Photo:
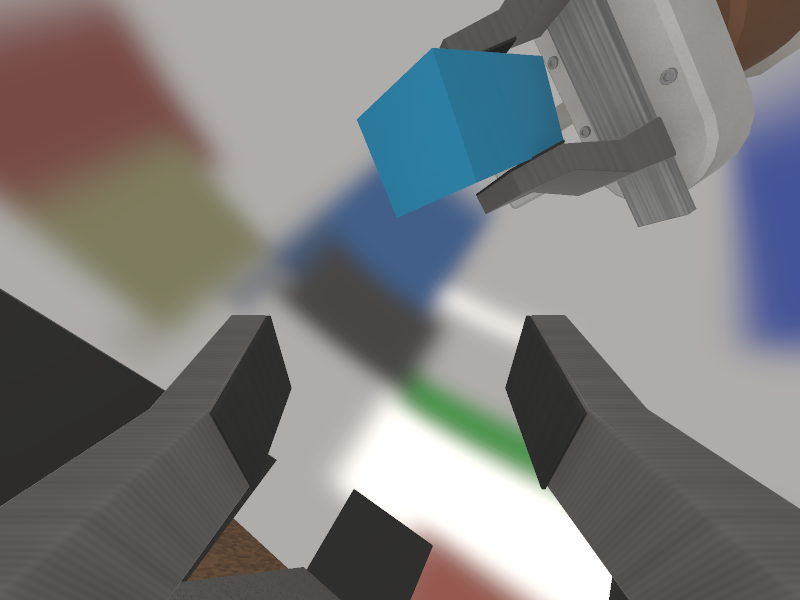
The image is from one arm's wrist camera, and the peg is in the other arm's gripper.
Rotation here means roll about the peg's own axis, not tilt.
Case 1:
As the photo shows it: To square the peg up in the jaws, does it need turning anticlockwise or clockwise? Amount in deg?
10° anticlockwise
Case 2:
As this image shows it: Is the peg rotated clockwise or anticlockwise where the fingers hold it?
Clockwise
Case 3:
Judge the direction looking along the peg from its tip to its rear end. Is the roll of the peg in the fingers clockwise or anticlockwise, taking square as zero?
Clockwise
